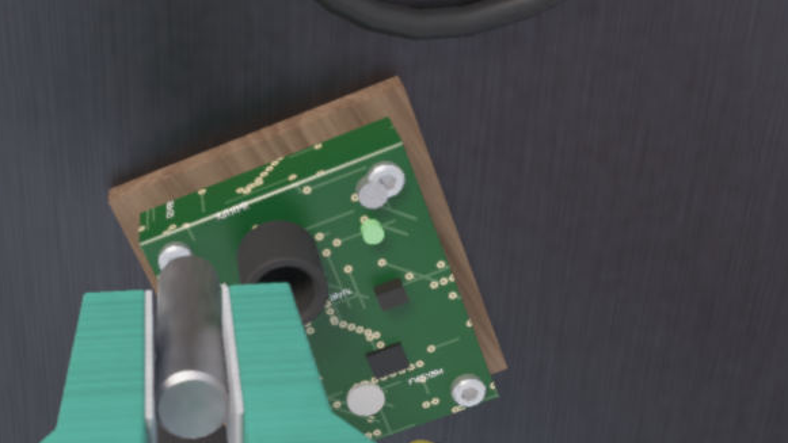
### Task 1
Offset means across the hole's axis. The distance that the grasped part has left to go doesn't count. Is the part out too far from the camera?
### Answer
No

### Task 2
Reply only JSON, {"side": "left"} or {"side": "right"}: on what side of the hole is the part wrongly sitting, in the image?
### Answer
{"side": "left"}

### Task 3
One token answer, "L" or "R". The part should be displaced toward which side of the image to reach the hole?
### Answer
R

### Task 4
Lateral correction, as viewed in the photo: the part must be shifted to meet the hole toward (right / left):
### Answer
Right

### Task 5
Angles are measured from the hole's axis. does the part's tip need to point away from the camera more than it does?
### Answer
no

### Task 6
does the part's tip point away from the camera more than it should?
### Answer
yes

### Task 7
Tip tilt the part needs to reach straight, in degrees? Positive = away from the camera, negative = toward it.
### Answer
-6°
